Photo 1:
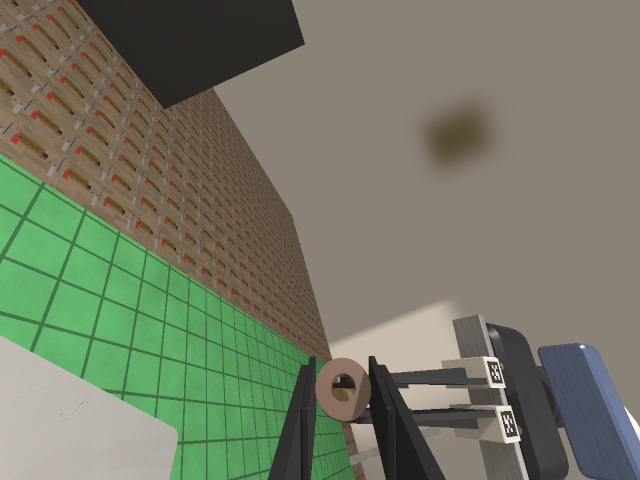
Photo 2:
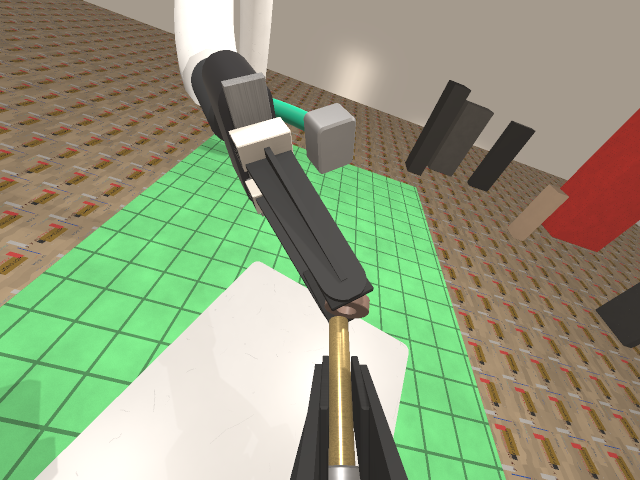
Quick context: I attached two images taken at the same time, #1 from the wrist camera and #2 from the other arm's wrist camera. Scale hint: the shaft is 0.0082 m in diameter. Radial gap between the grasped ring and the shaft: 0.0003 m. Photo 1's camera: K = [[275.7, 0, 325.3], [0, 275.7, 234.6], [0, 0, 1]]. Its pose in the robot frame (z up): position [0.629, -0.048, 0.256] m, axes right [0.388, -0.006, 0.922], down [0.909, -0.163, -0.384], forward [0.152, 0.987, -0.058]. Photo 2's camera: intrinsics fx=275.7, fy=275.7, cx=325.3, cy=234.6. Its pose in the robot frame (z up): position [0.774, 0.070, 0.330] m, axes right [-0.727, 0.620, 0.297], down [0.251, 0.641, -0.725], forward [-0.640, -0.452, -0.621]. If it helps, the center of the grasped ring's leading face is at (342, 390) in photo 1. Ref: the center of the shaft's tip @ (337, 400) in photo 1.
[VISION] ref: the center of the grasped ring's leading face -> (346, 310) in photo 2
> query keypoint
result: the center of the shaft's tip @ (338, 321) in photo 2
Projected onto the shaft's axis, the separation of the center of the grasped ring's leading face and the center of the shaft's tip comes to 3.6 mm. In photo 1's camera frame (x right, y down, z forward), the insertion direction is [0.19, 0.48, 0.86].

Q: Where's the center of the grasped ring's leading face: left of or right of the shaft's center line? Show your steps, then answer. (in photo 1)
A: Leading end at (342, 390), shaft at (337, 400)
Gap along the axis ≈ 3.6 mm
Pushed straight on, it lands at (344, 390)
Its miss has a component of 6.8 px right
Scale that way ≈ 2.64 px/mm
Offset = 6.8 / 2.64 = 2.6 mm
Final answer: Right

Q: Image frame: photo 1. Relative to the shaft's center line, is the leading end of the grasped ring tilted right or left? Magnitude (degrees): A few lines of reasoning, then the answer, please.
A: Leading end at (342, 390)
10 mm back along its center line: (343, 384)
If it were straight, that would be at (338, 389)
The difference has a component of 4.8 px right
At about 2.95 px/mm, that's 4.8 / 2.95 = 1.6 mm
Its back end leans asin(1.6 / 10) = 9° that way, so its leading end points left
Final answer: 9° left

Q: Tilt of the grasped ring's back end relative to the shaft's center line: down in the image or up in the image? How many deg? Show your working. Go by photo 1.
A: Leading end at (342, 390)
10 mm back along its center line: (343, 384)
If it were straight, that would be at (338, 389)
The difference has a component of 5.2 px up in the image
At about 3.4 px/mm, that's 5.2 / 3.4 = 1.5 mm
Its back end leans asin(1.5 / 10) = 9° that way, so its leading end points down in the image
Final answer: 9° up

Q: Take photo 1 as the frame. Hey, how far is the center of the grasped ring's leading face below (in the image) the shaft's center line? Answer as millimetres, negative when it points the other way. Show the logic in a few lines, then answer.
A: Leading end at (342, 390), shaft at (337, 400)
Gap along the axis ≈ 3.6 mm
Pushed straight on, it lands at (344, 390)
Its miss has a component of 10.4 px up in the image
Scale that way ≈ 3.08 px/mm
Offset = 10.4 / 3.08 = 3.4 mm
Final answer: -3.4
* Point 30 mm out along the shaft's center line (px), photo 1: (321, 403)
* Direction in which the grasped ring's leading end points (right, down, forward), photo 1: [0.02, 0.62, 0.78]
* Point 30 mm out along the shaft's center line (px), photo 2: (337, 266)
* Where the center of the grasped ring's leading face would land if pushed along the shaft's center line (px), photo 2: (346, 318)

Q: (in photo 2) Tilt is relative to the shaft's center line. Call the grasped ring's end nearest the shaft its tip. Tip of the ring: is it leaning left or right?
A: Left.

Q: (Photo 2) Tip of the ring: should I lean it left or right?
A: Right.
